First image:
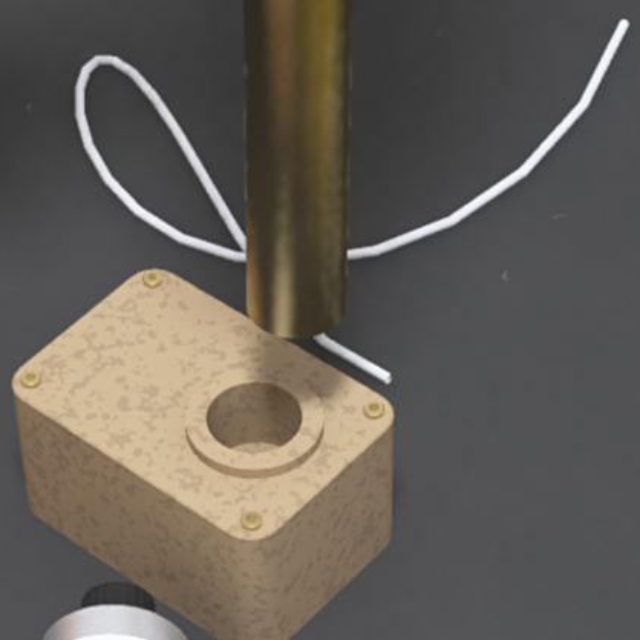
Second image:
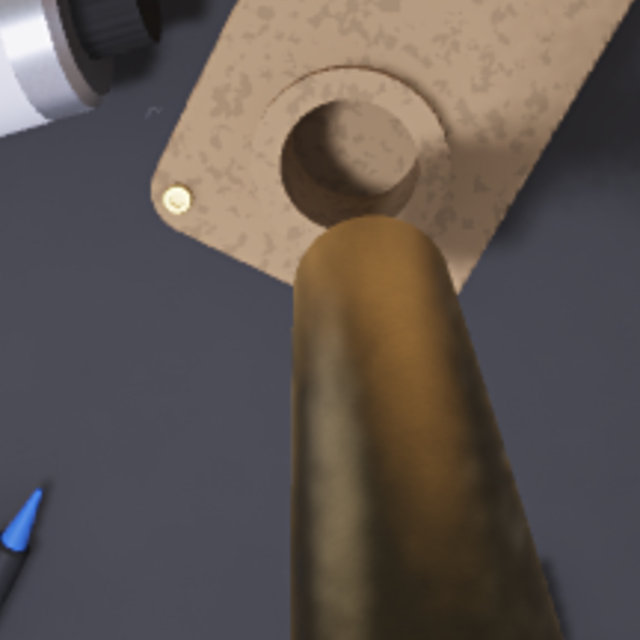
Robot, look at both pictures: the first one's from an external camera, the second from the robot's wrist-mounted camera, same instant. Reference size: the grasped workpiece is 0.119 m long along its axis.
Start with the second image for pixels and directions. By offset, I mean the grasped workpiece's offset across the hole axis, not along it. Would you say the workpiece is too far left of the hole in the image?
No

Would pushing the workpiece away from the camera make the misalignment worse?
Yes

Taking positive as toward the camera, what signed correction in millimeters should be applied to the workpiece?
+8.3 mm

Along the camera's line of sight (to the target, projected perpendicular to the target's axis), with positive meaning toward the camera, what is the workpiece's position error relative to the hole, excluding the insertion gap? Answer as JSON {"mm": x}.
{"mm": -8.3}

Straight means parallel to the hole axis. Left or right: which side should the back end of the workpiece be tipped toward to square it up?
Left
